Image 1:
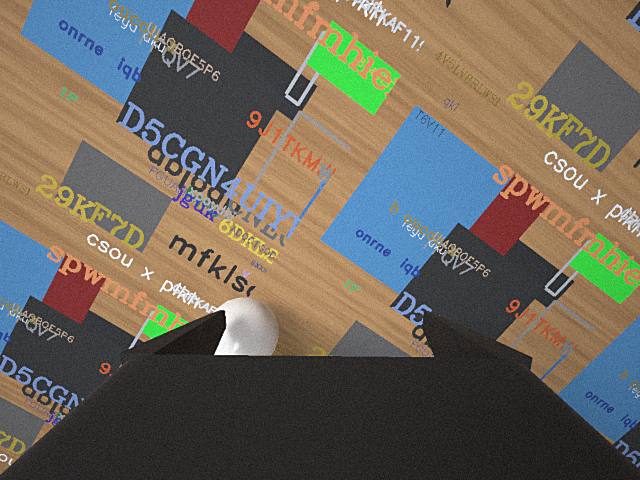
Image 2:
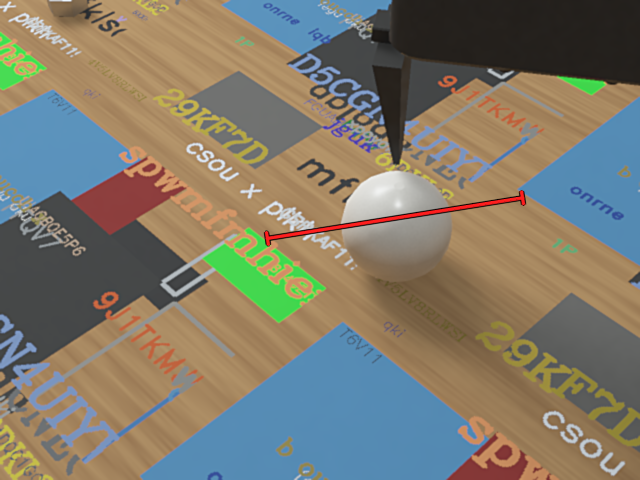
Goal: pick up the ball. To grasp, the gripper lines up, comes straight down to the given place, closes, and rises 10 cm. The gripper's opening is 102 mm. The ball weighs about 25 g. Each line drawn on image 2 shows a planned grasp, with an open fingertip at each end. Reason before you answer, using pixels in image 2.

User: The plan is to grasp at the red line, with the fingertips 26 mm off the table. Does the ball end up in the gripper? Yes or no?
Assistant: Open fingertips: (267, 238) and (522, 197)
Way in: clear.
The fingers overlap it by 17 mm from their tips.
Width at the pads: 41 mm
Once gripped, the pads press on it about 10° from head-on.
Weight: about 25 g
Center of mass: (396, 226), 0 mm horizontally from the middle of where it's gripped
The pads can hold that.
Answer: Yes
